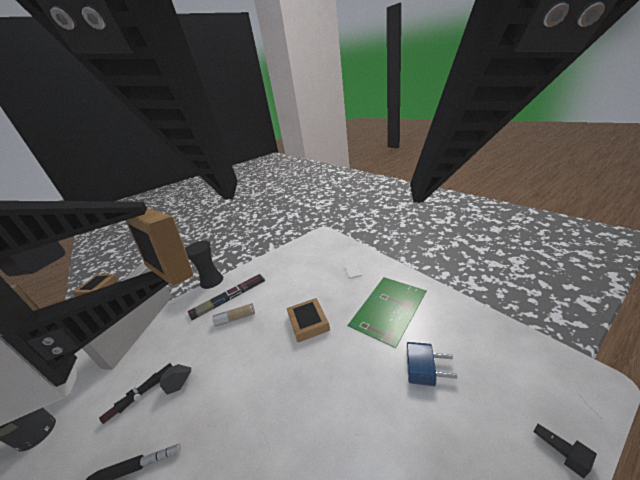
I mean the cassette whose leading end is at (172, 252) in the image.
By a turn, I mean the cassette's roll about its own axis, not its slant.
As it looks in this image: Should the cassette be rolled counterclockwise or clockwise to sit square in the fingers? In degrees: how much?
6.1° counterclockwise
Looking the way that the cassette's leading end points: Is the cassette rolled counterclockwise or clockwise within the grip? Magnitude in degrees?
6.1° counterclockwise
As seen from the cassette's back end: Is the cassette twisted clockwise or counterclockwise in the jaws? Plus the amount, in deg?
6.1° counterclockwise
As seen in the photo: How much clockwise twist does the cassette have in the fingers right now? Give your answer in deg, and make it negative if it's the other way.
6.1
